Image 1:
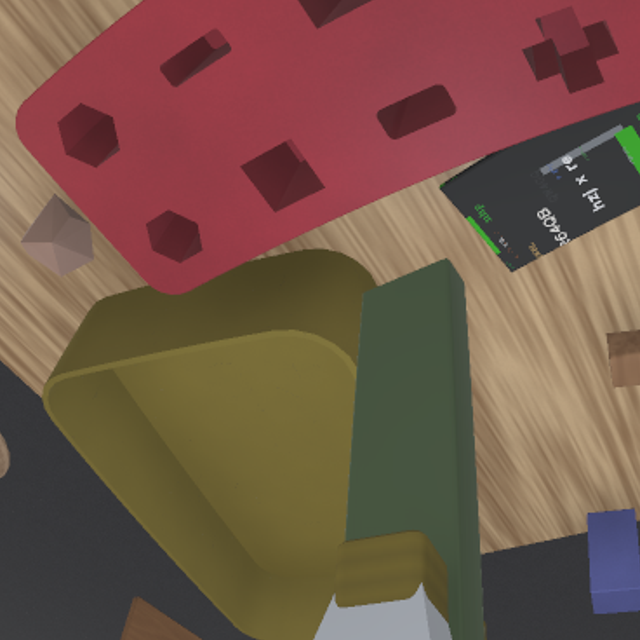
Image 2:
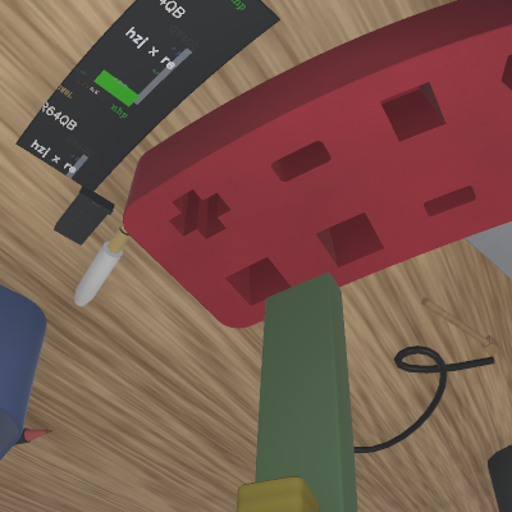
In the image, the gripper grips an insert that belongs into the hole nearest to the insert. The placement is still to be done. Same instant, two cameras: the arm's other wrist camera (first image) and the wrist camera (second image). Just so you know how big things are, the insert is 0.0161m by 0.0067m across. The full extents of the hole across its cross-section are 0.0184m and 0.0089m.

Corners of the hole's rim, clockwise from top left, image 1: [373, 112], [442, 81], [459, 112], [391, 141]
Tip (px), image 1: [413, 289]
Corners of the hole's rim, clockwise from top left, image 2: [269, 164], [320, 139], [332, 159], [282, 183]
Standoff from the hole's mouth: 67.5 mm
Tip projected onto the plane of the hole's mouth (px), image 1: [441, 127]
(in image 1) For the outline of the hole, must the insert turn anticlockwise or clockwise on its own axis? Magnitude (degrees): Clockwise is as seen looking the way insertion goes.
0 degrees
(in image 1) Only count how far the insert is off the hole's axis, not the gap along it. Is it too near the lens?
No
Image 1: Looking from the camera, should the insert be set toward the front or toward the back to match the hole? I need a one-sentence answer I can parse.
It should be set toward the front.
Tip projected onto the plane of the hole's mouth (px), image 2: [282, 152]
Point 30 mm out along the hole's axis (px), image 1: [402, 166]
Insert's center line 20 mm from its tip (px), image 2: [303, 360]
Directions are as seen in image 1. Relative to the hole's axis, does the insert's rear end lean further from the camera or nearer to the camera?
Further
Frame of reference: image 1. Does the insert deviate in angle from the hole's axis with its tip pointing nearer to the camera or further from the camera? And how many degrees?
3 degrees nearer
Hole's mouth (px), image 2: [301, 161]
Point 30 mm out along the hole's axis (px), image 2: [311, 212]
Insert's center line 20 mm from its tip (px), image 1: [412, 378]
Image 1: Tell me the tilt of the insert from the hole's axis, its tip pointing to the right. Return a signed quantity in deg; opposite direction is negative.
-6
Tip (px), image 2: [303, 295]
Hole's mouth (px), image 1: [416, 112]
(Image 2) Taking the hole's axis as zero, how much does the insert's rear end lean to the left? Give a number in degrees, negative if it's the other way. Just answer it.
5
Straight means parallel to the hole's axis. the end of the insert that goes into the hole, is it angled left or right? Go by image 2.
right
